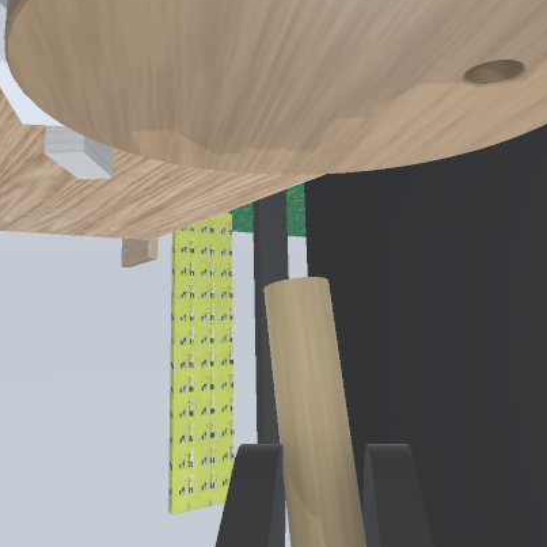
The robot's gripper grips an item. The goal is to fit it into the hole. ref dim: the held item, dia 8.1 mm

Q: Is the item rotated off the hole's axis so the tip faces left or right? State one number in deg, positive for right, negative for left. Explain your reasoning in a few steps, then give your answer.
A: Tip at [296, 285]
20 mm back along its center line: [317, 457]
If it were straight, that would be at [302, 455]
The difference has a component of 18.7 px right
At about 8.49 px/mm, that's 18.7 / 8.49 = 2.2 mm
Its back end leans asin(2.2 / 20) = 6° that way, so its tip points left
=> -6

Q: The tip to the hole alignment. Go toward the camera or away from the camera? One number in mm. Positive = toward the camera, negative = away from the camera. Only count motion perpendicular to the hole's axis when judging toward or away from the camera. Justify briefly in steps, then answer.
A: Tip at [296, 285], hole at [494, 74]
Gap along the axis ≈ 29.3 mm
Pushed straight in, it lands at [289, 70]
Its miss has a component of 25.1 px toward the camera
Scale that way ≈ 3.02 px/mm
Offset = 25.1 / 3.02 = 8.3 mm
=> -8.3

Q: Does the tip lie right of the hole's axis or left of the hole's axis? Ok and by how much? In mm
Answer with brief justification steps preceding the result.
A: Tip at [296, 285], hole at [494, 74]
Gap along the axis ≈ 29.3 mm
Pushed straight in, it lands at [289, 70]
Its miss has a component of 204.1 px left
Scale that way ≈ 7.18 px/mm
Offset = 204.1 / 7.18 = 28.4 mm
=> 28.4 mm left

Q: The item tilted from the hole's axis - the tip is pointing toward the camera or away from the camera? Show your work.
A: If it were straight, the item would be seen about 85° from end-on
It's seen about 78° from end-on
Its back end leans 85 - 78 = 7° toward the camera, so its tip points away from the camera
=> away
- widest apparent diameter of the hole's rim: 61 px
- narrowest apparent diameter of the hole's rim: 23 px
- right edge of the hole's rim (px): [524, 71]
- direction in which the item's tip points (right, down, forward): [-0.14, -0.93, 0.34]
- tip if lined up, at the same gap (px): [518, 277]
